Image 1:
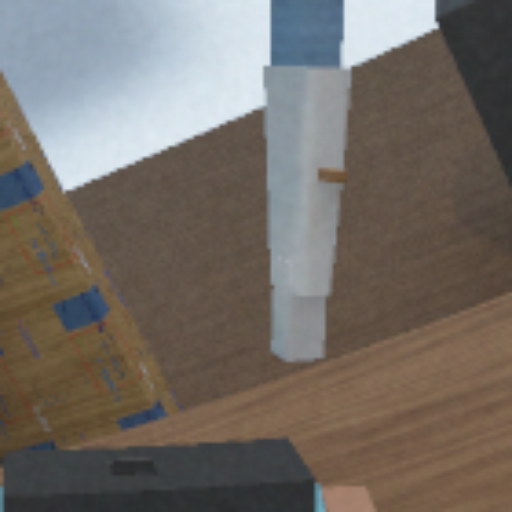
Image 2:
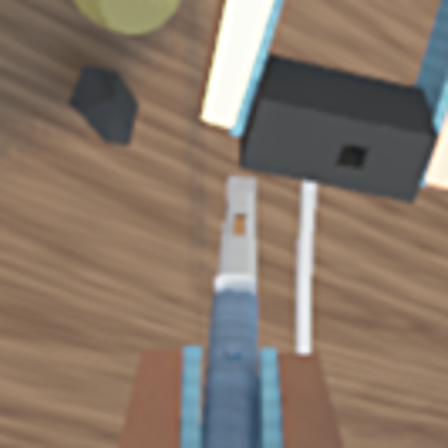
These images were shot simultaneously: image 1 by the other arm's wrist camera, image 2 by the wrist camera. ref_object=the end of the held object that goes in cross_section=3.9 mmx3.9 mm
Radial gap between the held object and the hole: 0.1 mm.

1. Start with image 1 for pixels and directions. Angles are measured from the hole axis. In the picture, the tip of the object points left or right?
left
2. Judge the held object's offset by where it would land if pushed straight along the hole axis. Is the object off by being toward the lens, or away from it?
Away from the lens, 5.9 mm.
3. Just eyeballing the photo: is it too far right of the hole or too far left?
It's too far right.
